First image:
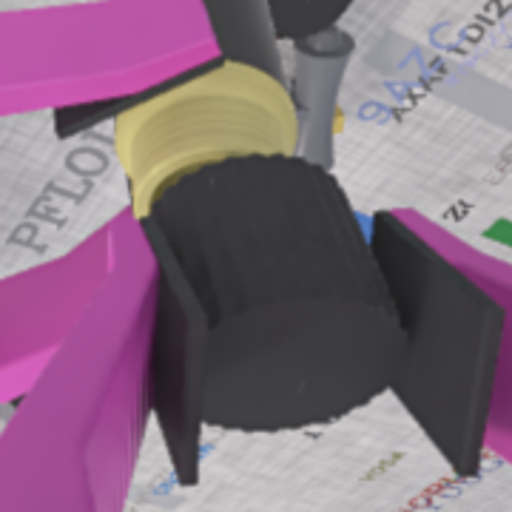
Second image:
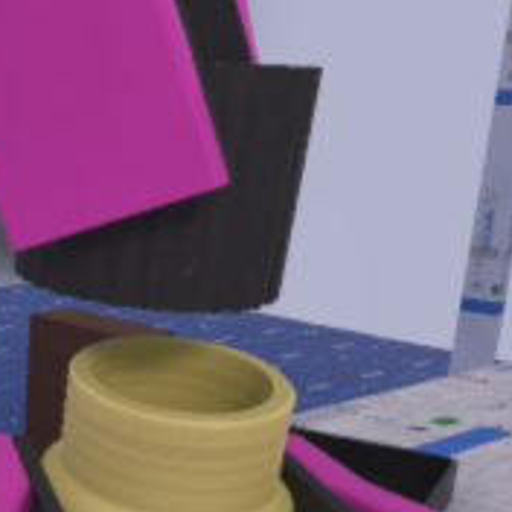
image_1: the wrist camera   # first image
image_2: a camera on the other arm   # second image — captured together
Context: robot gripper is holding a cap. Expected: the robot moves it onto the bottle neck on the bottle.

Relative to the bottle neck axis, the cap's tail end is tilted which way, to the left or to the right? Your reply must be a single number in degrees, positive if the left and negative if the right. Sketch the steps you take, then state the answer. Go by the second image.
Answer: Leading end at (141, 279)
10 mm back along its center line: (152, 202)
If it were straight, that would be at (152, 203)
The difference has a component of 0.2 px to the right
At about 8.24 px/mm, that's 0.2 / 8.24 = 0.0 mm
Its tail end leans asin(0.0 / 10) = 0° that way
So: 0

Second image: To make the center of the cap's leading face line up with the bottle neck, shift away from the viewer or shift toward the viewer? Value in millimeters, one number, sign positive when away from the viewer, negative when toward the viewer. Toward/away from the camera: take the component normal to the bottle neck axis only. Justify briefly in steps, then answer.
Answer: The second image: leading end at (141, 279), bottle neck at (179, 374)
The first image: leading end at (242, 227), bottle neck at (214, 205)
Let g be the gap along the axis, d the offset away from the second image's camera, and s the offset to the right in the second image
s ≈ -6.4 mm
In the second image it looks 11.4 mm out along the axis: 0.92 g + 0.39 d + 0.01 s = 11.4
In the first image it looks 3.8 mm across the axis (right is positive): 1.0 d - 0.06 s = 3.8
Solving: g = 11.0 mm, d = 3.4 mm
So: -3.4

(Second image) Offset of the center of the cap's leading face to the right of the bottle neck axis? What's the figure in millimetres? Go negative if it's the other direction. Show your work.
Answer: Leading end at (141, 279), bottle neck at (179, 374)
Gap along the axis ≈ 11.0 mm
Pushed straight on, it lands at (131, 357)
Its miss has a component of 50.4 px to the left
Scale that way ≈ 7.92 px/mm
Offset = 50.4 / 7.92 = 6.4 mm
So: -6.4

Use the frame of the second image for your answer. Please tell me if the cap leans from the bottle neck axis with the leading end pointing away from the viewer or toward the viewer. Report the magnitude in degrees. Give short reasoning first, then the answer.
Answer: If it were straight, the cap would be seen about 72° from end-on
It's seen about 78° from end-on
Its tail end leans 78 - 72 = 6° away from the viewer, so its leading end points toward the viewer
So: 6° toward
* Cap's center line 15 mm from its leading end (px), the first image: (266, 301)
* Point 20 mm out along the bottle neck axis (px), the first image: (228, 297)
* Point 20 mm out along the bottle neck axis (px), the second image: (203, 223)
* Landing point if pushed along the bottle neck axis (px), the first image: (233, 178)
